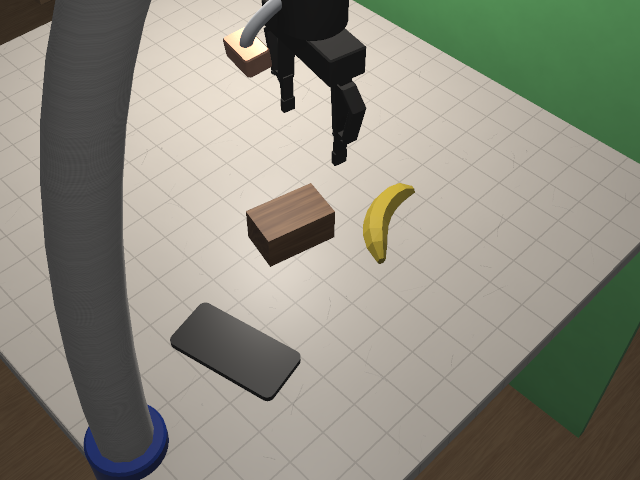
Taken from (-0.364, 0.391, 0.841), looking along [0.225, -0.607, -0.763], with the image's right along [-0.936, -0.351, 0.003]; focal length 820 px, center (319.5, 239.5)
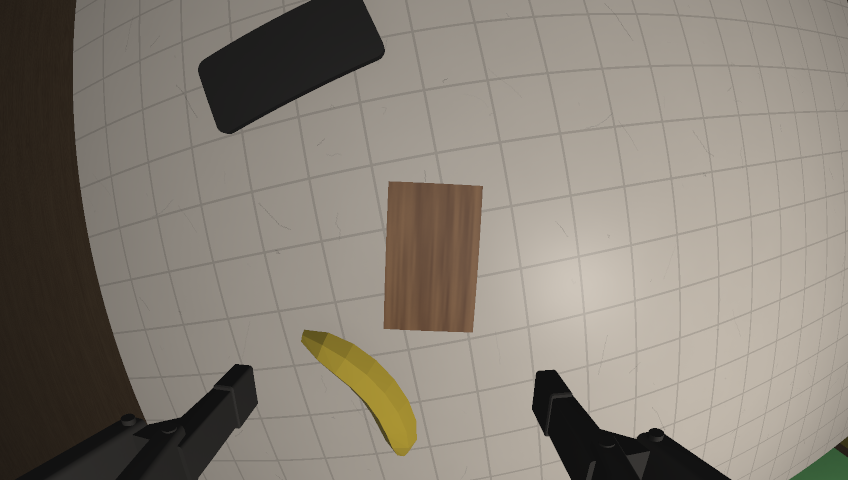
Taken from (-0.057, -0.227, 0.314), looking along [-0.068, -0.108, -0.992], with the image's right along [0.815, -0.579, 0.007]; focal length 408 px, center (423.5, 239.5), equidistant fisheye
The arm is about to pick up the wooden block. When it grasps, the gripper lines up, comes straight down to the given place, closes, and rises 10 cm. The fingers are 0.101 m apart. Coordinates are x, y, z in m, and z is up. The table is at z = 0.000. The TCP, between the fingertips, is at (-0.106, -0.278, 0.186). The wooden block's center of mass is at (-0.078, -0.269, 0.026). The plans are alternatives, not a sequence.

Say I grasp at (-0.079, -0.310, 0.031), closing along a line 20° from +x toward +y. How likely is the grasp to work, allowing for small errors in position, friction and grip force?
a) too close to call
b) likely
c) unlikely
c

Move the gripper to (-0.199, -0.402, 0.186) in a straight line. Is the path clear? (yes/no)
yes

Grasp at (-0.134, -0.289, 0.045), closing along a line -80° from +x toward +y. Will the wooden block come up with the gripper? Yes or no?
No

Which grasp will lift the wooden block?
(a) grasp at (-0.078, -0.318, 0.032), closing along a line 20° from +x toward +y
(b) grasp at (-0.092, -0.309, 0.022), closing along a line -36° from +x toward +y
(b)

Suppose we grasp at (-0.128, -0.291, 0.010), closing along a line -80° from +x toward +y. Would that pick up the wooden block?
No

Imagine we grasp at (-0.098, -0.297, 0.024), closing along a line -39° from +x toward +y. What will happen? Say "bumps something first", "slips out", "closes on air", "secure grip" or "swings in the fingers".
secure grip

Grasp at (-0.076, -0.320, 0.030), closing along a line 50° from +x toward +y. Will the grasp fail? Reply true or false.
true

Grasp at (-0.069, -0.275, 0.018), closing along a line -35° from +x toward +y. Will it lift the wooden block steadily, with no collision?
Yes.

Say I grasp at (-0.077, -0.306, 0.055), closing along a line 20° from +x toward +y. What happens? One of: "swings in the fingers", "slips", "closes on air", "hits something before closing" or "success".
closes on air

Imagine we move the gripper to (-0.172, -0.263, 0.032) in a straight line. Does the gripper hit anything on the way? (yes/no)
yes

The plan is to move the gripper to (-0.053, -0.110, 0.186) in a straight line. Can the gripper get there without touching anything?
Yes

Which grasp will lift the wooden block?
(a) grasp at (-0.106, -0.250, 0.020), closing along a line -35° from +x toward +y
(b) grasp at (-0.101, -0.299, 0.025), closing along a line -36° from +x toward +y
(b)

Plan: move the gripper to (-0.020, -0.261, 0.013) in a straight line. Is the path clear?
No

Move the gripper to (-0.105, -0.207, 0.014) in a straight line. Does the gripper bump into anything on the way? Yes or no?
Yes
